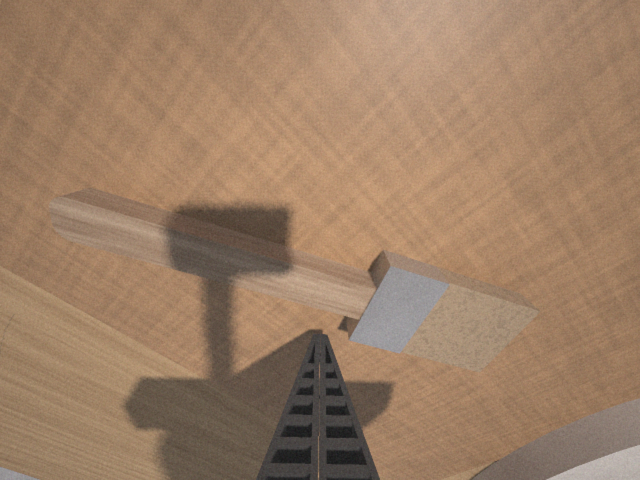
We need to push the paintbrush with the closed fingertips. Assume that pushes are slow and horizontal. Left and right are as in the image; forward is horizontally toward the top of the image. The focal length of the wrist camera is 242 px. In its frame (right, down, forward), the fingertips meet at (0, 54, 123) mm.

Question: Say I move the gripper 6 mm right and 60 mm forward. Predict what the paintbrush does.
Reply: It slides, and turns clockwise by about 20° (seen from above).

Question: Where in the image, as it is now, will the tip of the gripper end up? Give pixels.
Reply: (334, 241)

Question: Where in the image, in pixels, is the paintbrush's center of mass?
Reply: (351, 292)

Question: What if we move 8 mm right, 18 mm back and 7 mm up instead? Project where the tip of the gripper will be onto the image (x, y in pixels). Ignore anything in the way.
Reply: (335, 383)
